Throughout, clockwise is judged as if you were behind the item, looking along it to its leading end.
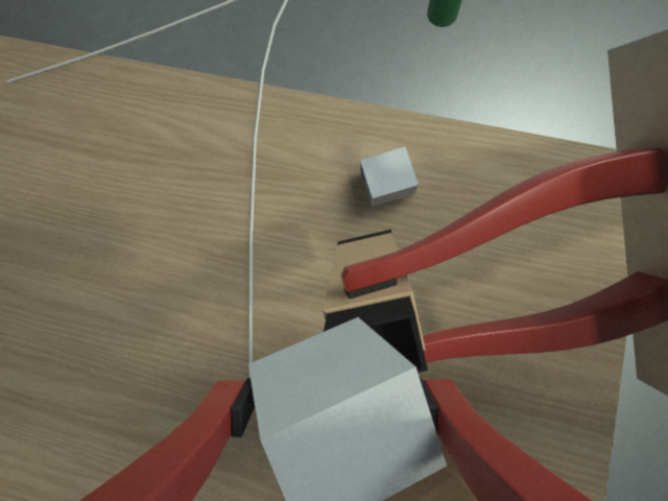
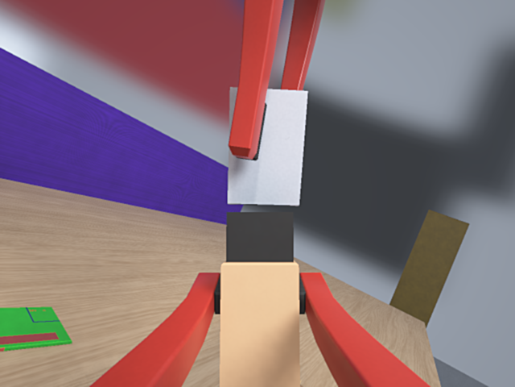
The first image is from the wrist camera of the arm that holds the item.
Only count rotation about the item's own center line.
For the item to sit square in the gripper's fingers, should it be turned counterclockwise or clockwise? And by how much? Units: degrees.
Clockwise, 19 degrees
